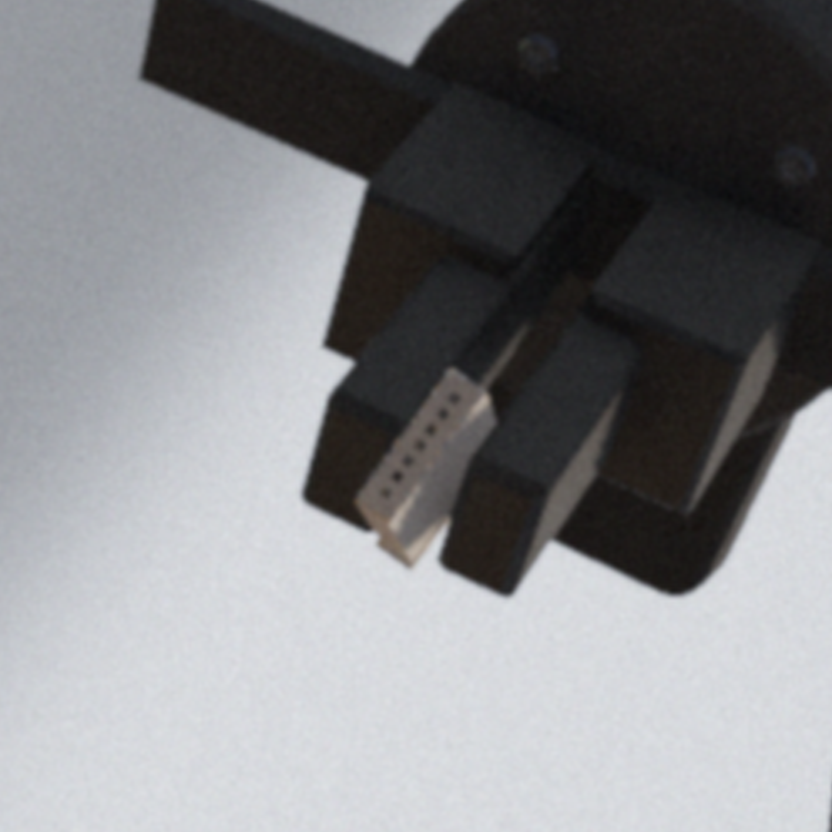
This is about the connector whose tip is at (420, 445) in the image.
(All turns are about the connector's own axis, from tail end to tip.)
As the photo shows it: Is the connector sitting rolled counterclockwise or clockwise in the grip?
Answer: clockwise

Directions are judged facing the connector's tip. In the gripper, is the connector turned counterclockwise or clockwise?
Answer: clockwise

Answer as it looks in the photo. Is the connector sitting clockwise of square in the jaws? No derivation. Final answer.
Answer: yes

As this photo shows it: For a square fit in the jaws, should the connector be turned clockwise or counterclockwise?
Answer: counterclockwise

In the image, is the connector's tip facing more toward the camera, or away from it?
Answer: toward
